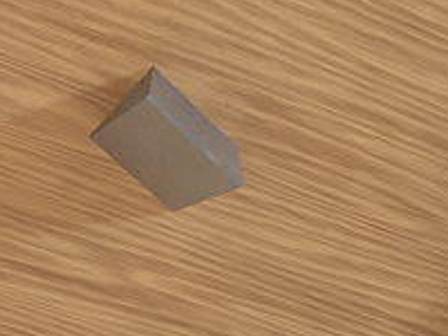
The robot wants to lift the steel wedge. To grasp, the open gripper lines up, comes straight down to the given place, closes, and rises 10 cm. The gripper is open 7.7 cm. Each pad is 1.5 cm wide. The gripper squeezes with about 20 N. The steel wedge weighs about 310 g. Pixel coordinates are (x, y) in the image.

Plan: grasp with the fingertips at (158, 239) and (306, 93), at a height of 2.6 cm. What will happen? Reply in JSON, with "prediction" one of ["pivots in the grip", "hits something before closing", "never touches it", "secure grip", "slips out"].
{"prediction": "pivots in the grip"}
